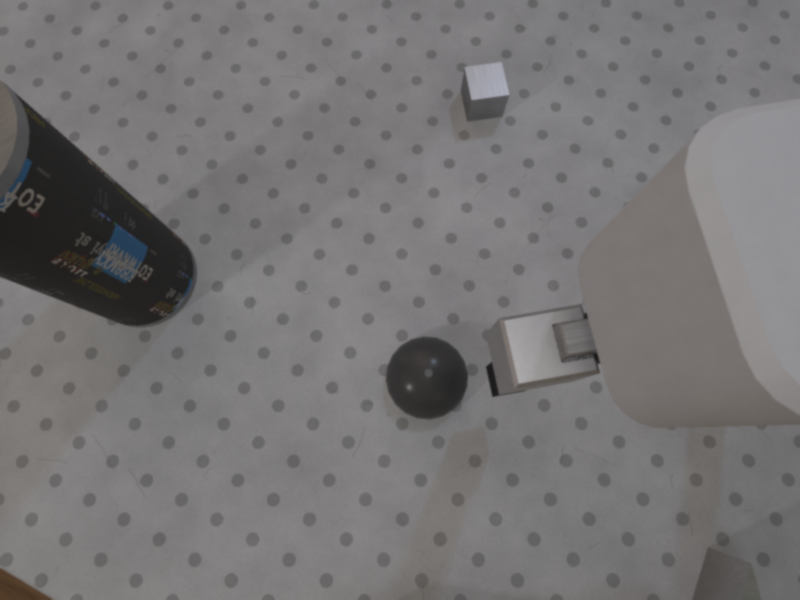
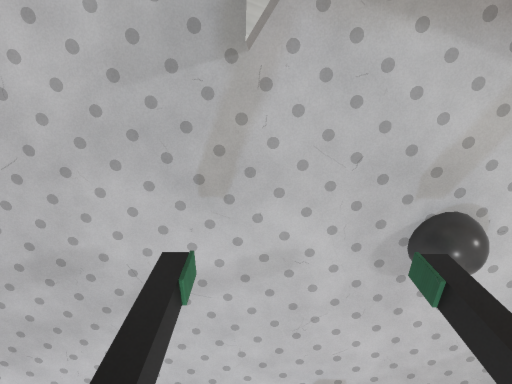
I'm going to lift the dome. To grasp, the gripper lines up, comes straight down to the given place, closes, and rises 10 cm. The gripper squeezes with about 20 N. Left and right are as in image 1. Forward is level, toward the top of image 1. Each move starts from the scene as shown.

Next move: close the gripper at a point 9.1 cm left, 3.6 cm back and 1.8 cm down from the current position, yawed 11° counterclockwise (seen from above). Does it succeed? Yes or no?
No

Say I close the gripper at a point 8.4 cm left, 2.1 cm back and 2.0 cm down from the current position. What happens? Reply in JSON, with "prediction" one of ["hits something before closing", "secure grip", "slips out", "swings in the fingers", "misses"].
{"prediction": "slips out"}

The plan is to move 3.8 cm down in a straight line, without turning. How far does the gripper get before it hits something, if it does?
About 3.2 cm
